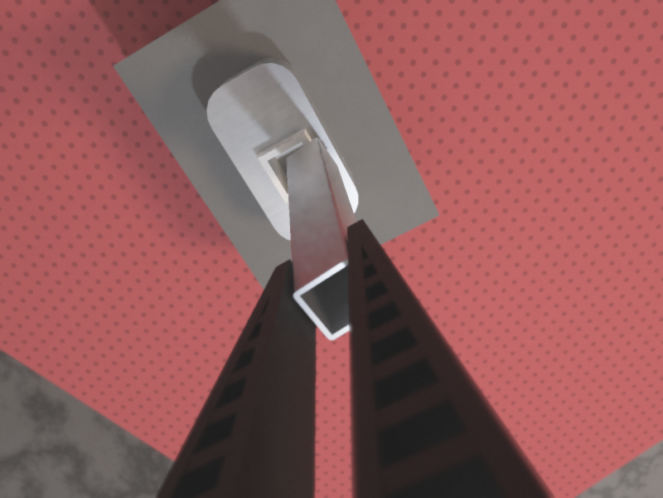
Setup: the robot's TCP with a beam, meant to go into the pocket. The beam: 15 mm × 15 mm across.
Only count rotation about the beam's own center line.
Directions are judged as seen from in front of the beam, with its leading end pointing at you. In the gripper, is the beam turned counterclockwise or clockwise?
Clockwise
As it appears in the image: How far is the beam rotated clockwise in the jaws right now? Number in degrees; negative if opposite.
-3
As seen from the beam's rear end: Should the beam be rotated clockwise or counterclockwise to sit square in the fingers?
Clockwise
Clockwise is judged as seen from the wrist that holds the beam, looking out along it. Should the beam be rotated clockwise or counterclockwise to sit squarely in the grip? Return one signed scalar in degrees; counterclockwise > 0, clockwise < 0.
-3
